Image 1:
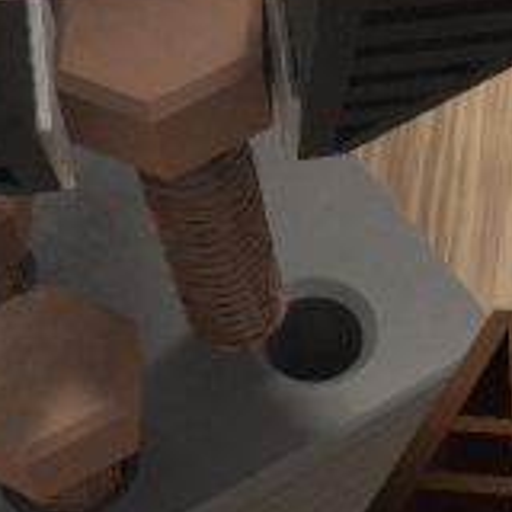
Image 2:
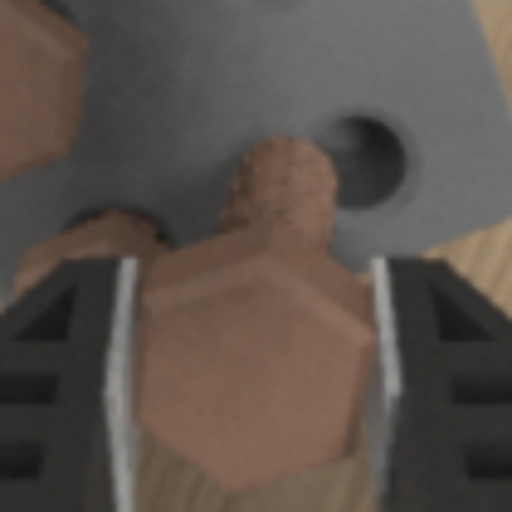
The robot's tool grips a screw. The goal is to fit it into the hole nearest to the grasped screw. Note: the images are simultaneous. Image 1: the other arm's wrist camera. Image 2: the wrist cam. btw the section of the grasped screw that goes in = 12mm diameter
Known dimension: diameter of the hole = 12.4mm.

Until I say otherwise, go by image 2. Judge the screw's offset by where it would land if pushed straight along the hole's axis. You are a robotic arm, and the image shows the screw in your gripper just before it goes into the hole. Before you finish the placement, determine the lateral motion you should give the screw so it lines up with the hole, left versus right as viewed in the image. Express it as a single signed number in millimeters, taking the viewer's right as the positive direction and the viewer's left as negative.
+8.6 mm
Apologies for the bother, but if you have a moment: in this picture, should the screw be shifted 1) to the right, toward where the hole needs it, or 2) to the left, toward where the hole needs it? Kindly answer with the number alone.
1
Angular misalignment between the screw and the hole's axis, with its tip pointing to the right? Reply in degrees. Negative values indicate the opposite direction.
5
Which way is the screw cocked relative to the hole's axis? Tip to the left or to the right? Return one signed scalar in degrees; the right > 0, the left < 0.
5
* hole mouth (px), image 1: (312, 330)
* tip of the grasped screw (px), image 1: (236, 309)
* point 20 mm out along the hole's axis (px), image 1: (309, 232)
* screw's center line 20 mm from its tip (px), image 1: (208, 208)
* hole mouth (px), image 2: (357, 168)
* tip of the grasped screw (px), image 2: (285, 182)
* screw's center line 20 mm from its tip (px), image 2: (273, 249)
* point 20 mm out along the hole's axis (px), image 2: (373, 229)
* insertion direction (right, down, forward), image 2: [0.00, -0.26, 0.96]
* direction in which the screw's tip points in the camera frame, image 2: [0.09, -0.27, 0.96]
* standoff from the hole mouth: 6.3 mm
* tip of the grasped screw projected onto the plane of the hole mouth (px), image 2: (284, 165)
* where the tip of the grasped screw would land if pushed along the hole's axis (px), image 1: (239, 338)
